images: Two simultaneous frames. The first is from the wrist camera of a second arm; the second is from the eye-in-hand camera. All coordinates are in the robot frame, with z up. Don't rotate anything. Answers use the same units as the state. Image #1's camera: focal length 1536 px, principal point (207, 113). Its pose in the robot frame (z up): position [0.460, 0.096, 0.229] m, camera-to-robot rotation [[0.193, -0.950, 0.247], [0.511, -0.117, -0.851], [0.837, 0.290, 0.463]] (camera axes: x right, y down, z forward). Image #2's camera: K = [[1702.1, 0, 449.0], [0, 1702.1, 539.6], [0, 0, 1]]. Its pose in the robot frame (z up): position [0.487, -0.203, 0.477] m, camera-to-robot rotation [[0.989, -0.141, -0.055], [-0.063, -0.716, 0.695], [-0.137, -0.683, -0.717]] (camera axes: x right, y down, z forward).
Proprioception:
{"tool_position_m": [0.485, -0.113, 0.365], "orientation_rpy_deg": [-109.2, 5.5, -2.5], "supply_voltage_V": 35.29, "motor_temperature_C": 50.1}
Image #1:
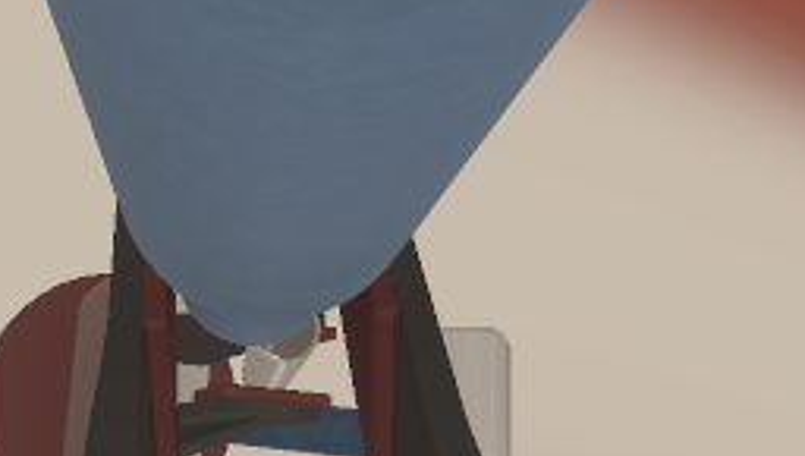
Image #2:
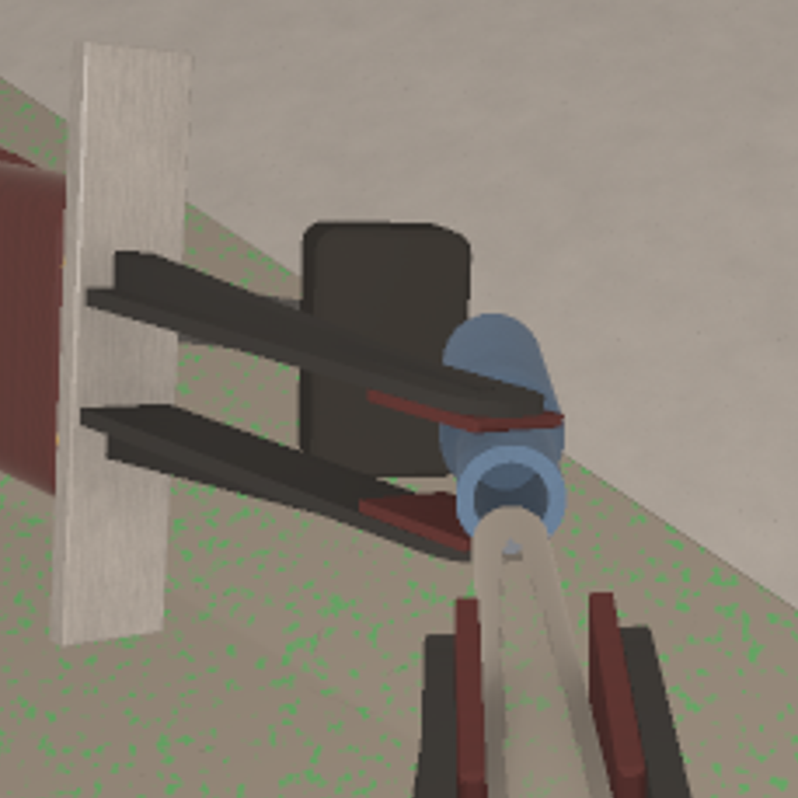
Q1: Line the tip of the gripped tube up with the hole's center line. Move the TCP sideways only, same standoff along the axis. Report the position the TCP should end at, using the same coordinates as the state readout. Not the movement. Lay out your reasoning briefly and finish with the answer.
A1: Now at [0.485, -0.113, 0.365]
Move by [0.001, -0.003, -0.004]
x: 0.485 + 0.001 = 0.486
y: -0.113 - 0.003 = -0.116
z: 0.365 - 0.004 = 0.361
So: [0.486, -0.116, 0.361]

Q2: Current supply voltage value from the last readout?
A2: 35.29 V

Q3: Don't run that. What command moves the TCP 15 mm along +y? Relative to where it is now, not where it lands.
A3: [0.000, 0.015, 0.000]
